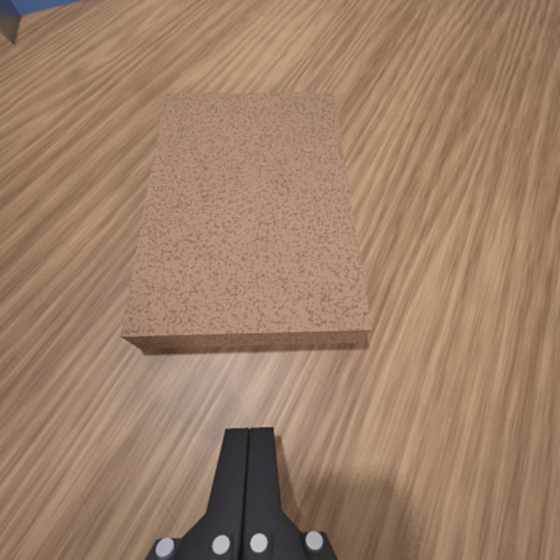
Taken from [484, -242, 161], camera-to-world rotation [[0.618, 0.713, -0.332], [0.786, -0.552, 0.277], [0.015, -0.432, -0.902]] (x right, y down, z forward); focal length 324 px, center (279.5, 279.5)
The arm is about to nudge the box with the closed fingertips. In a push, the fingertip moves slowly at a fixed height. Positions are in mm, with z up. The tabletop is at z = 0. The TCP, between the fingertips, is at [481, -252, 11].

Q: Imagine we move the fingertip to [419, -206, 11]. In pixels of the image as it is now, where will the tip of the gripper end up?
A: [252, 276]

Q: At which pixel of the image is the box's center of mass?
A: [250, 202]

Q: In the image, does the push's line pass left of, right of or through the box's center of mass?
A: Through it

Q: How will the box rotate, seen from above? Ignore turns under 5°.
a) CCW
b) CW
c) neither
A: c

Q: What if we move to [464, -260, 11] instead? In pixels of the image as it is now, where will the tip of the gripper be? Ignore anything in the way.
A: [211, 422]
